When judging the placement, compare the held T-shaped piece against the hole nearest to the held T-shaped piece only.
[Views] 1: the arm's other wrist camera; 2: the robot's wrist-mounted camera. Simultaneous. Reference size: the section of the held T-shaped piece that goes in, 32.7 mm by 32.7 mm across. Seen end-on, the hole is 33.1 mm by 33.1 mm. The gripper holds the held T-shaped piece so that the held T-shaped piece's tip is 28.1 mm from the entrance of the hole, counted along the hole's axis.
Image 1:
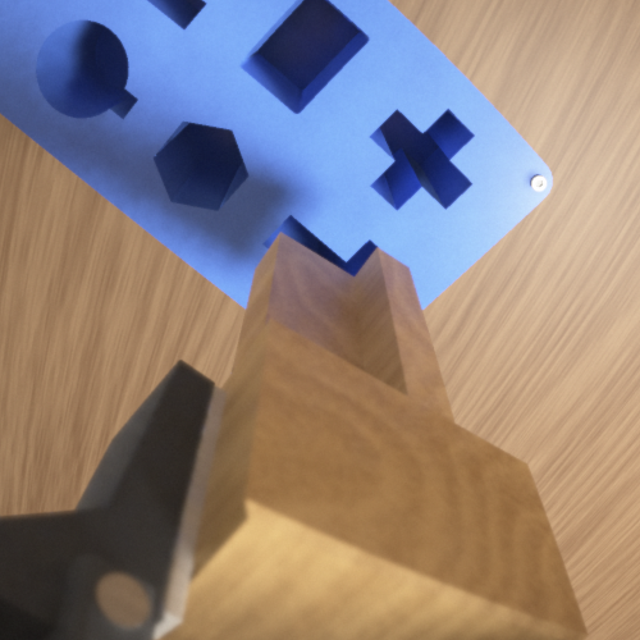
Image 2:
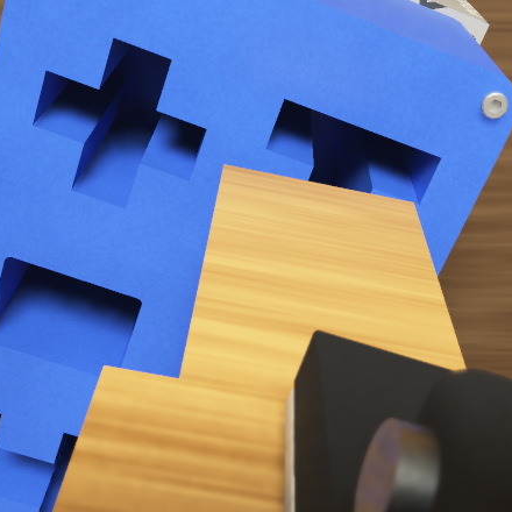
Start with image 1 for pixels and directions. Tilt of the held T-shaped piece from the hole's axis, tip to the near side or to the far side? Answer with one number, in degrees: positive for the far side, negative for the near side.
0
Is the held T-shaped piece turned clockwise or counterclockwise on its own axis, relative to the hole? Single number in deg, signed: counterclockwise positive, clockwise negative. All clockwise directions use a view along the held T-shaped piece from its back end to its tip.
9
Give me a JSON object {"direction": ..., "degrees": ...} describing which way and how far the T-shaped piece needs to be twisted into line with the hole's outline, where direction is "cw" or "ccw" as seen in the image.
{"direction": "cw", "degrees": 9}
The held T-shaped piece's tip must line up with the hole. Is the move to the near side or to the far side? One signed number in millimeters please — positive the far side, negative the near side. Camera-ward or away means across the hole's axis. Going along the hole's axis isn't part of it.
6.9
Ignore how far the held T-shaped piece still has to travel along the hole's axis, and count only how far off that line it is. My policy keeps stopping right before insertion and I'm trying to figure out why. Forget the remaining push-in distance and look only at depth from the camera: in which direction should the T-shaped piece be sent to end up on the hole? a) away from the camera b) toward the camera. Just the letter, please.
a
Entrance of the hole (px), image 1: [317, 263]
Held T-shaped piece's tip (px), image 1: [321, 283]
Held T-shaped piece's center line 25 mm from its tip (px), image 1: [321, 331]
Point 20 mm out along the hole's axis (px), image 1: [317, 293]
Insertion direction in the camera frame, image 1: [0.00, -0.48, 0.88]
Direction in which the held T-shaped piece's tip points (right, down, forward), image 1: [0.00, -0.48, 0.88]
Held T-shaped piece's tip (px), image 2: [299, 269]
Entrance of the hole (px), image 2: [332, 203]
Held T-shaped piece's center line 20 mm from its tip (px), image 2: [299, 324]
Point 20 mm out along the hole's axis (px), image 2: [336, 243]
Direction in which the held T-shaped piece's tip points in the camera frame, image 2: [0.00, -0.48, 0.88]
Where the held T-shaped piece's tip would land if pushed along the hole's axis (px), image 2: [298, 210]
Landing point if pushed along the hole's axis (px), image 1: [321, 242]
